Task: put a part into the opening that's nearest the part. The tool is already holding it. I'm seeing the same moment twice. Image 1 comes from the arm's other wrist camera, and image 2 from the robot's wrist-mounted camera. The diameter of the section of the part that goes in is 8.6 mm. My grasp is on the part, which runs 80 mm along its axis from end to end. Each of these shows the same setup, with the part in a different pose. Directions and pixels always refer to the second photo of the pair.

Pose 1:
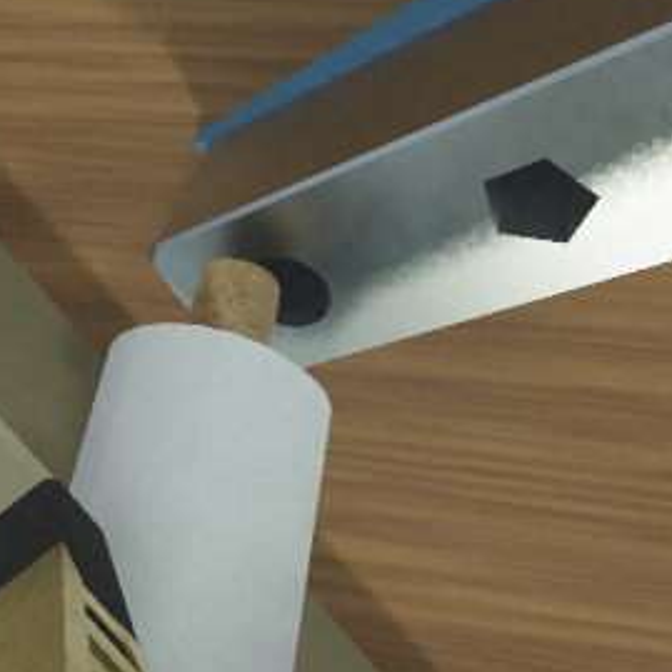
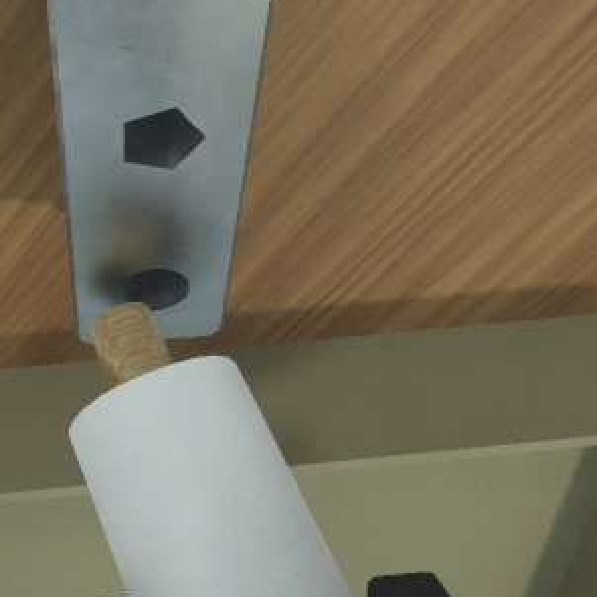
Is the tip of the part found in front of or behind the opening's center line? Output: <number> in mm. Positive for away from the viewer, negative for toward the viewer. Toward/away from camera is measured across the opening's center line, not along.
1.1
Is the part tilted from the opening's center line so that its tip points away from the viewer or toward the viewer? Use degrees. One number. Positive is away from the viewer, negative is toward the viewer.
-9
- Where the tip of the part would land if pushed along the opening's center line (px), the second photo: [116, 299]
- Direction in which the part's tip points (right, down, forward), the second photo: [-0.37, -0.77, 0.52]
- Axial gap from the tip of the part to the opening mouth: 3.2 mm

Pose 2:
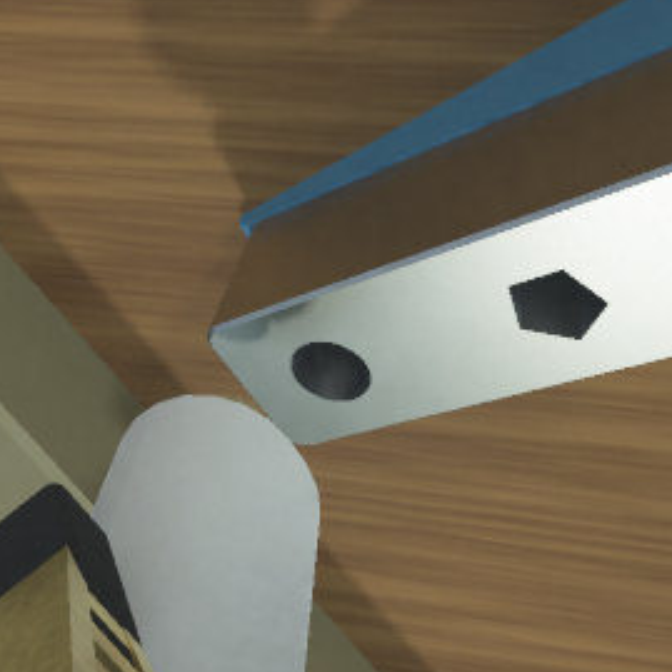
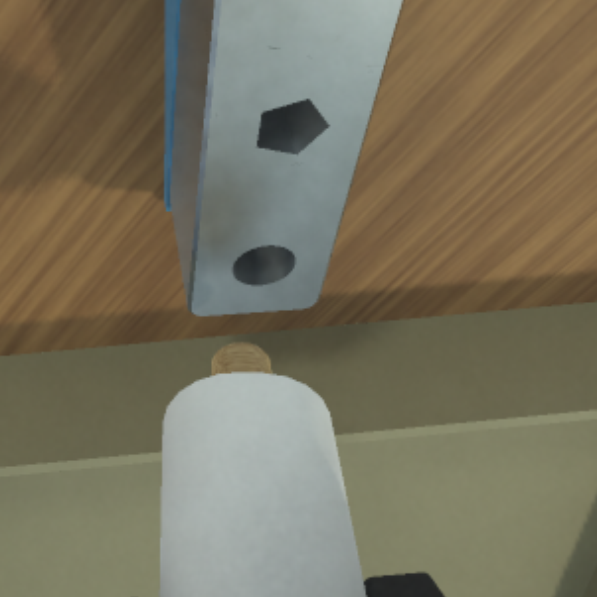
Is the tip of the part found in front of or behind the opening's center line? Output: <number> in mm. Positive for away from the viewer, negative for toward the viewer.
6.6
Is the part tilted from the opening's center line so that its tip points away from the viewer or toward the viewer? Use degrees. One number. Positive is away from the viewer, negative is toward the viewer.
15
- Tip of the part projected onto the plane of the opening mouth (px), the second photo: [227, 299]
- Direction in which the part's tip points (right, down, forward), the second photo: [0.05, -0.56, 0.83]
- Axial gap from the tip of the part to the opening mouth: 11.6 mm

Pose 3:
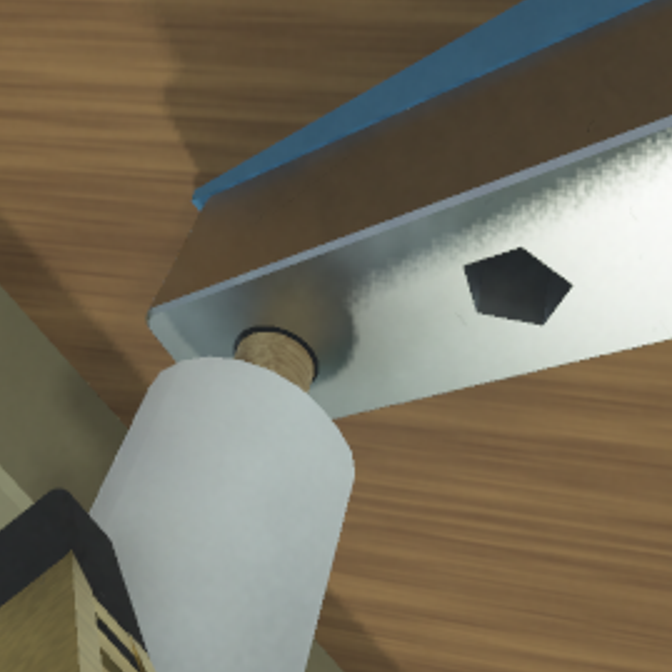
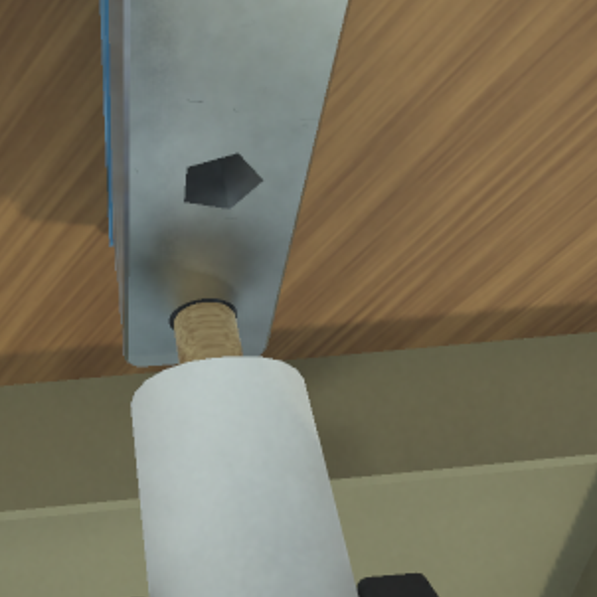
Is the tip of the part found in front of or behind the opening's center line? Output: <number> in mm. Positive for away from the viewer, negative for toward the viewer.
0.0
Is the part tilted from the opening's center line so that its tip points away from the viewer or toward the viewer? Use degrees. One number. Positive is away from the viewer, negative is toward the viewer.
0
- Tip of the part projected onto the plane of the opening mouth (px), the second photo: [203, 318]
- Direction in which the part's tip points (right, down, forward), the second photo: [-0.08, -0.75, 0.65]
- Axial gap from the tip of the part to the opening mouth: 0.2 mm
